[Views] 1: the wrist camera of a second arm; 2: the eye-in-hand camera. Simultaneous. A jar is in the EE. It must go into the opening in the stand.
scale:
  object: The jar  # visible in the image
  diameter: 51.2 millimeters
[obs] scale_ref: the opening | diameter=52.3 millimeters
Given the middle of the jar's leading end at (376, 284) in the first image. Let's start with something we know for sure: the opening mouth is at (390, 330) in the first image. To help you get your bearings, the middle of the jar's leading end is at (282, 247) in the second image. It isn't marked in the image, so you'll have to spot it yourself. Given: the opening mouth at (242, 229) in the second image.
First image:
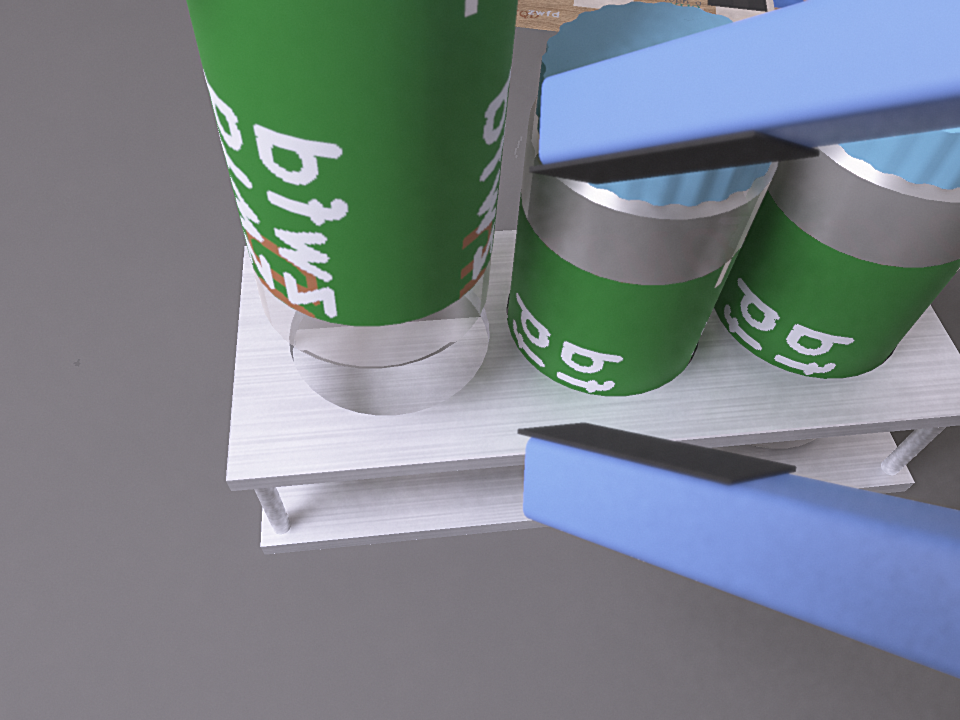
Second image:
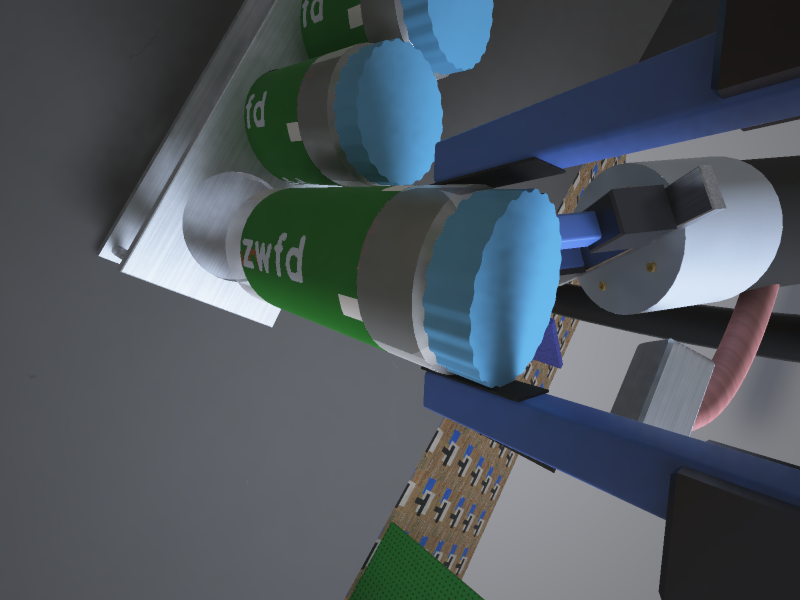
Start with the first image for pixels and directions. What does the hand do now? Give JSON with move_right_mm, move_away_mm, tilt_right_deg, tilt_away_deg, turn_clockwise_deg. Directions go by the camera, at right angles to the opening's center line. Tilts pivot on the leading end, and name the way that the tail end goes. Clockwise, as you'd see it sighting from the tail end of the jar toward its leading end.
{"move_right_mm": 2.3, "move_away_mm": 7.2, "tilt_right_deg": -2, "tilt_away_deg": -2, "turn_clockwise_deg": 0}

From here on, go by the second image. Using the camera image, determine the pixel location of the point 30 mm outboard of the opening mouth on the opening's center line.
(275, 236)

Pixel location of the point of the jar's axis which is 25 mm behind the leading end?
(314, 253)

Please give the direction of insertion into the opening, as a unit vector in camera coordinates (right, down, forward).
[-0.75, -0.24, 0.62]

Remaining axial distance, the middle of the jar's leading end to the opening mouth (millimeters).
26.8 mm

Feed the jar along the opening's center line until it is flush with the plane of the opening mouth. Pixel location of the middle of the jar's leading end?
(253, 240)

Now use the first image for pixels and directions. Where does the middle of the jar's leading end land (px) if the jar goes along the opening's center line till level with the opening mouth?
(383, 353)

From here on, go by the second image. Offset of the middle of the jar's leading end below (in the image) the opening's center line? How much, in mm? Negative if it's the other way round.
+4.0

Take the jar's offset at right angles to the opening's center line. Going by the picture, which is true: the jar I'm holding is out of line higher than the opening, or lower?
lower
